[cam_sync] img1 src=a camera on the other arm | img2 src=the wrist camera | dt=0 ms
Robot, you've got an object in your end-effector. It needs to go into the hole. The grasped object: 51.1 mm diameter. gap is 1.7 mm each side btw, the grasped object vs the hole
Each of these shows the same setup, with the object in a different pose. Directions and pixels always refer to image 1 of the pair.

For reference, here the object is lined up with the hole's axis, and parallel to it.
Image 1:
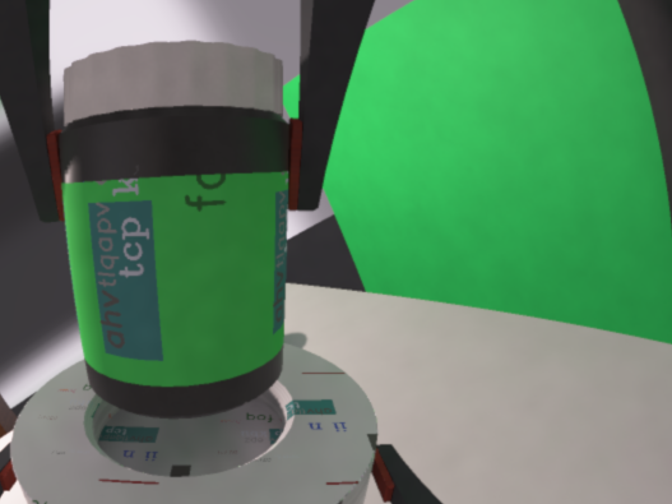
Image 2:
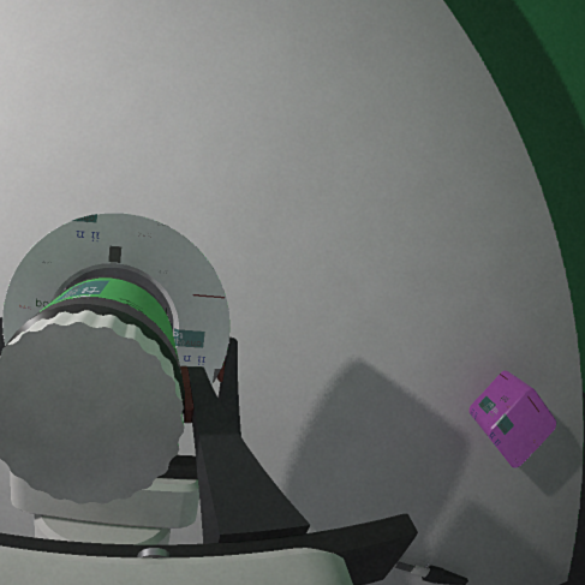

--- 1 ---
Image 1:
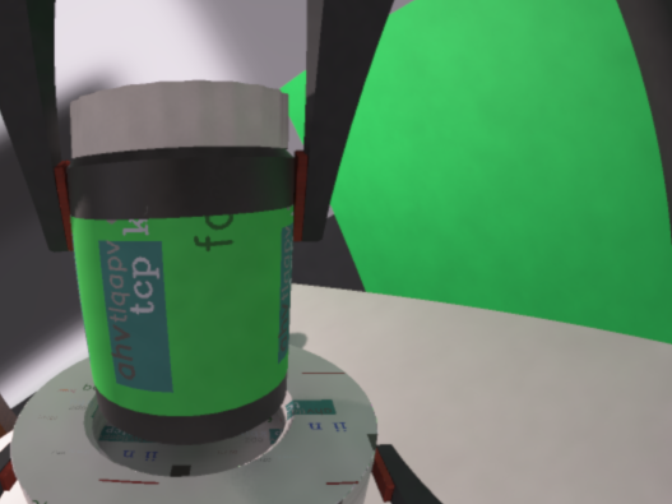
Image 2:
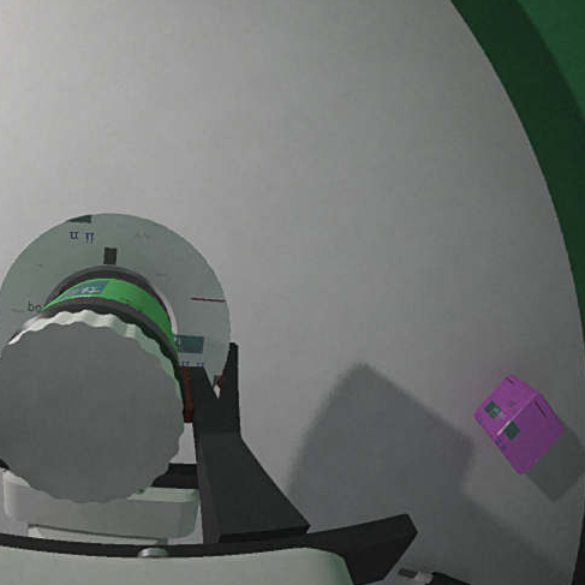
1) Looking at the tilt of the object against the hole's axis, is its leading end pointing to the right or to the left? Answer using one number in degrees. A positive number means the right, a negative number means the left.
0

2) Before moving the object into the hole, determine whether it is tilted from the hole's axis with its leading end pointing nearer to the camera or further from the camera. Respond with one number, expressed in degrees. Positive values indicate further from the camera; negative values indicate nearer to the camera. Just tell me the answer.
0

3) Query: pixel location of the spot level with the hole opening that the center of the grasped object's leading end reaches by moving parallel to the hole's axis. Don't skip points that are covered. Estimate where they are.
(192, 405)
